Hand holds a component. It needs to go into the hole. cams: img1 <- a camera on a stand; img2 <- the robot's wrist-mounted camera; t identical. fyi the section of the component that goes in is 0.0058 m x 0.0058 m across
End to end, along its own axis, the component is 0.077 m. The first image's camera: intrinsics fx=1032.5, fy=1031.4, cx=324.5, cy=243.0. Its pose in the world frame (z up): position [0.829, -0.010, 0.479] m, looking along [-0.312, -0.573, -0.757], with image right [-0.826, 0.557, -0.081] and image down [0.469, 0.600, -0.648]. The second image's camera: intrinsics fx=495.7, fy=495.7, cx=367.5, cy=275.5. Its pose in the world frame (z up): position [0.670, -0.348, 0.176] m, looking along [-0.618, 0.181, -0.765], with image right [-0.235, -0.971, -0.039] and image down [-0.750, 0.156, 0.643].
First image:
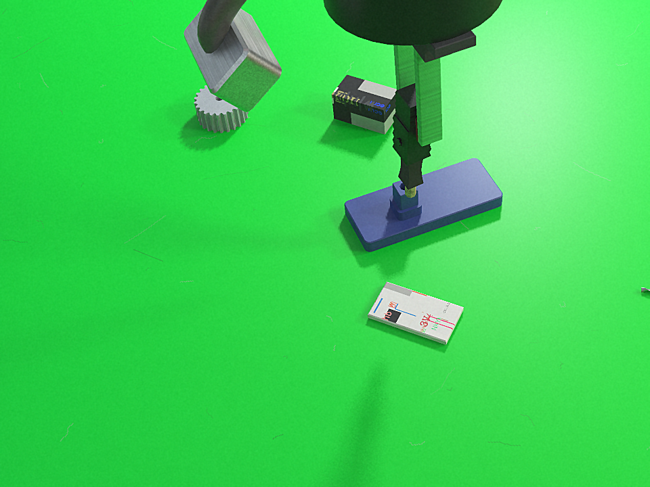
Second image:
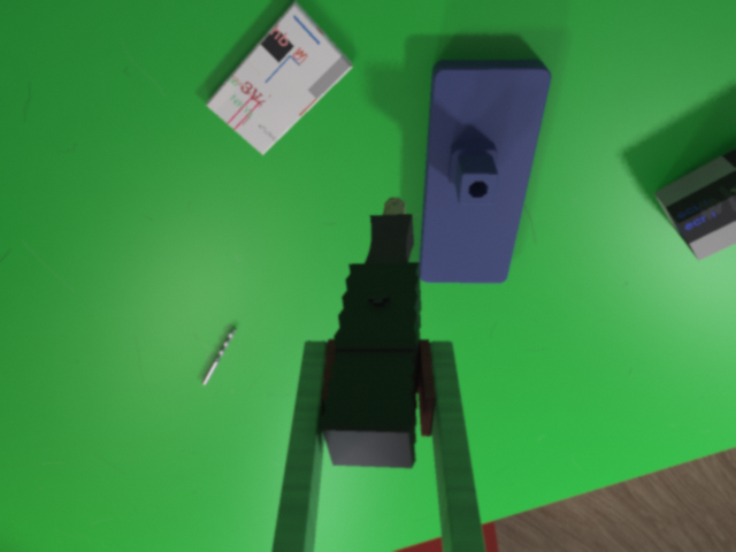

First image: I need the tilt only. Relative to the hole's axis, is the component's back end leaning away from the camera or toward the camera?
Toward
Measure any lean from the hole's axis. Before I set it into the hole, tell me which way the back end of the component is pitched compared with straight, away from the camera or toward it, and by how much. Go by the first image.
Toward the camera by 3°
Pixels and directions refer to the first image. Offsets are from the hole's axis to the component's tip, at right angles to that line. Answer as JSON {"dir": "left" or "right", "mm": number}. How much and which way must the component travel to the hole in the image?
{"dir": "left", "mm": 2.9}
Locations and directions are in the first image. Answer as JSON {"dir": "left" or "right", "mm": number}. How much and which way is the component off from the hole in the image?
{"dir": "right", "mm": 2.9}
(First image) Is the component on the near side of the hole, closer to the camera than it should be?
Yes
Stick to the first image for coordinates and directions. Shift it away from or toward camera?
Away
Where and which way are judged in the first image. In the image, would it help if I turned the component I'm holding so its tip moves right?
Yes
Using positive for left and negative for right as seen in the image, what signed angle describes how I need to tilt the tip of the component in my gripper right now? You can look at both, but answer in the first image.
-2°
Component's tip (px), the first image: (410, 193)
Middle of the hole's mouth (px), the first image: (405, 186)
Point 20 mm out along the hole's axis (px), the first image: (404, 162)
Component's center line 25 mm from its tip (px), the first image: (411, 164)
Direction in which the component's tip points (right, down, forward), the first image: [0.05, 0.61, 0.79]
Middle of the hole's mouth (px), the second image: (478, 189)
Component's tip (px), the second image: (395, 205)
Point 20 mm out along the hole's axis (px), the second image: (486, 223)
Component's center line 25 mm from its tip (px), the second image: (389, 260)
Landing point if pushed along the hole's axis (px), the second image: (394, 165)
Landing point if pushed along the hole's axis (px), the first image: (411, 222)
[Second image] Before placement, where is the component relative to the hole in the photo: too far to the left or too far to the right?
It's too far to the left.
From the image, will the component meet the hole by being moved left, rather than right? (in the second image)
No
